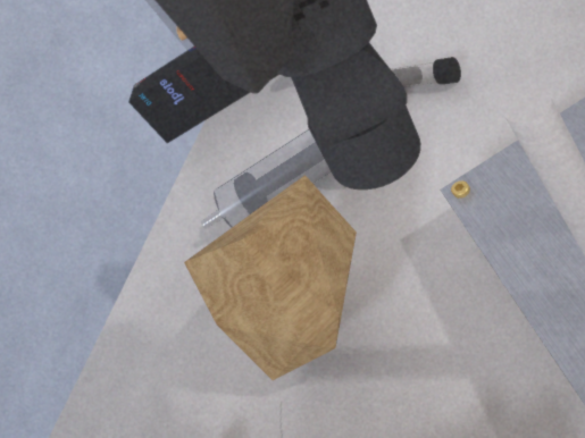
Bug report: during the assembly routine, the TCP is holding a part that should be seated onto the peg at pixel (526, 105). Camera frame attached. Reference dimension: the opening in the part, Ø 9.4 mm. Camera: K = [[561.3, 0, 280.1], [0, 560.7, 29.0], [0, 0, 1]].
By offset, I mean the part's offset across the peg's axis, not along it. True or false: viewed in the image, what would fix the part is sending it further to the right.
True
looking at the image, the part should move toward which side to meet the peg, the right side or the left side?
the right side
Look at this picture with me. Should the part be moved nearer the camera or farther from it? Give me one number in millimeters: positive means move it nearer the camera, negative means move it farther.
-16 mm
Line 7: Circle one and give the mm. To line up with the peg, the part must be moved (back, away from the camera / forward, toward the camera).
Back, away from the camera, 16 mm
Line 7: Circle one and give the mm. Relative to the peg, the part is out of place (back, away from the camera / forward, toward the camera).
Forward, toward the camera, 16 mm
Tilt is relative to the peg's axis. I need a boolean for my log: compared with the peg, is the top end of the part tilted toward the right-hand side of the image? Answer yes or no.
yes
